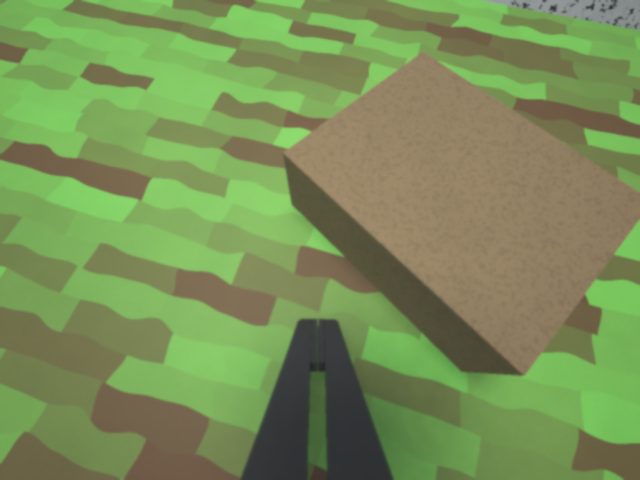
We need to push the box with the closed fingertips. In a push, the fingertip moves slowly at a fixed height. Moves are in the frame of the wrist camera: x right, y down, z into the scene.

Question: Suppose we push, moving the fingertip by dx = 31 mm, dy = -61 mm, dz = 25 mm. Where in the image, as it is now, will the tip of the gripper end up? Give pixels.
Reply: (388, 170)

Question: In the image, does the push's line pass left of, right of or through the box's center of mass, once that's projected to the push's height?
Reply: Left of it

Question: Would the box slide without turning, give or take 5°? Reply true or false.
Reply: false
